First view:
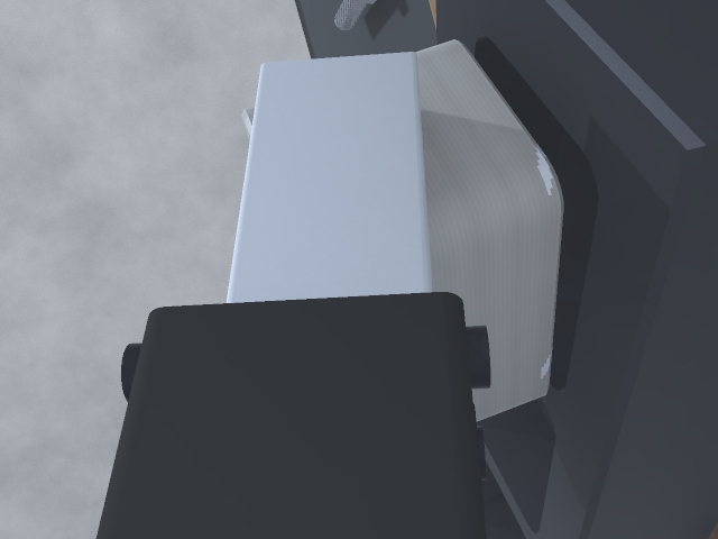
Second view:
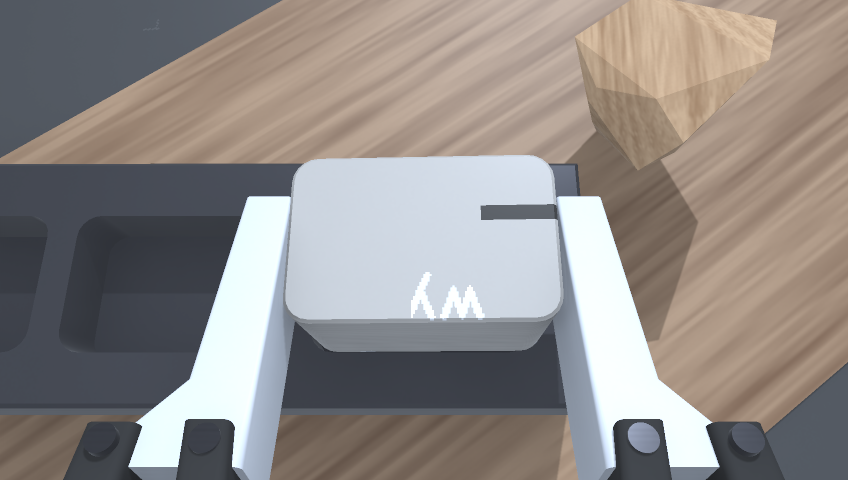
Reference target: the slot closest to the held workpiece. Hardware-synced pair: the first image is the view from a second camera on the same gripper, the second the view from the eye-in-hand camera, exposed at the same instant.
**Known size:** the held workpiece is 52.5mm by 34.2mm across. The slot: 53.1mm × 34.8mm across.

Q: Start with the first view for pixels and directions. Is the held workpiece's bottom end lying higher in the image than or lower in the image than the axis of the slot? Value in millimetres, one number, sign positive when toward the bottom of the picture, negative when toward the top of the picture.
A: -0.5
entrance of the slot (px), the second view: (420, 281)
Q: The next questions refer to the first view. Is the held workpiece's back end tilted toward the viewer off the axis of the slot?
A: no
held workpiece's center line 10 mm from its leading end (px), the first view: (443, 251)
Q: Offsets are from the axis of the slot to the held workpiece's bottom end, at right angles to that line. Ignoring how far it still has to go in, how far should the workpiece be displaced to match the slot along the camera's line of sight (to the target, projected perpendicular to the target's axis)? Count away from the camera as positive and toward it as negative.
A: +1.8 mm
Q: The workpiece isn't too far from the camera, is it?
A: No, it isn't.
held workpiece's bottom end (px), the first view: (504, 229)
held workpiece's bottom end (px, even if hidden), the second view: (427, 281)
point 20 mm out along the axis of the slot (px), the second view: (420, 258)
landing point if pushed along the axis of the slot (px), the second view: (427, 284)
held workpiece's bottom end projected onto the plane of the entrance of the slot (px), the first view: (524, 222)
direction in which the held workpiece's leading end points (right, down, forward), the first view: [0.94, -0.33, 0.11]
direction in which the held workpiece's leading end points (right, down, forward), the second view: [0.04, 0.34, 0.94]
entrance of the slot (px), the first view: (521, 226)
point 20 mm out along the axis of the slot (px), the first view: (402, 269)
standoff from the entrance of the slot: 3.4 mm
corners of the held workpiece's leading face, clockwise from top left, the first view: (454, 30), (565, 183), (548, 400), (466, 258)
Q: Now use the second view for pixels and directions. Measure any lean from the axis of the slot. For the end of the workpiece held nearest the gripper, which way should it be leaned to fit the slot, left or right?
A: right
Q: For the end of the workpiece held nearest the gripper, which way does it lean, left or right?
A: left
